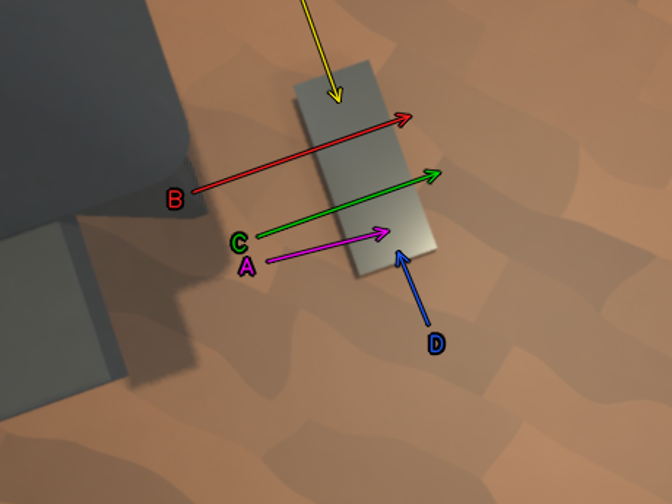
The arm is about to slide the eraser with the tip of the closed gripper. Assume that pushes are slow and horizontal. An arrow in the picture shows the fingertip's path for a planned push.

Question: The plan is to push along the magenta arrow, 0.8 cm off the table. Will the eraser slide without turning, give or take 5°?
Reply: No

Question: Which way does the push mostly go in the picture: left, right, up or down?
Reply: right

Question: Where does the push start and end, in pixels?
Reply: From (267, 261) to (387, 231)
